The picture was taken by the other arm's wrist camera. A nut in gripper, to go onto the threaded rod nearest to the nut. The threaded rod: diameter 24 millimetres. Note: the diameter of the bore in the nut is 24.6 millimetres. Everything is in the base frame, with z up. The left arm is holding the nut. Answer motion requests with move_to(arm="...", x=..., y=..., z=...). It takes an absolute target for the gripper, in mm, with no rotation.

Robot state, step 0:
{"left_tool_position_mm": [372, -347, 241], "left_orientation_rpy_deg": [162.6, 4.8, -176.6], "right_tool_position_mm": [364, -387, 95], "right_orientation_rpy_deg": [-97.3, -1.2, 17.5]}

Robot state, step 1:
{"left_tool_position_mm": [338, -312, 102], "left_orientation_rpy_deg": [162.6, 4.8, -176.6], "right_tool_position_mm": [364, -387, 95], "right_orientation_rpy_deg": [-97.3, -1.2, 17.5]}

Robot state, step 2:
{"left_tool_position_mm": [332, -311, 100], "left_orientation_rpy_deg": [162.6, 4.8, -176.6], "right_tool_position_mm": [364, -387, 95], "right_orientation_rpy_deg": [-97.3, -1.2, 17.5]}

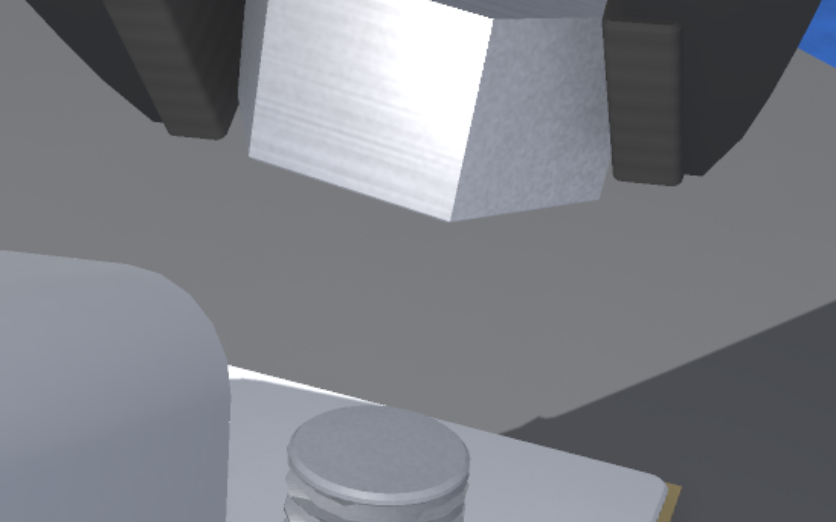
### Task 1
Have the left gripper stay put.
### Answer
move_to(arm="left", x=332, y=-311, z=100)
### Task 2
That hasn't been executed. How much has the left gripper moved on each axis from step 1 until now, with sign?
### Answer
[-6, 1, -2]
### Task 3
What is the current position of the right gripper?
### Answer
[364, -387, 95]
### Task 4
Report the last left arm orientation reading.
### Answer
[162.6, 4.8, -176.6]
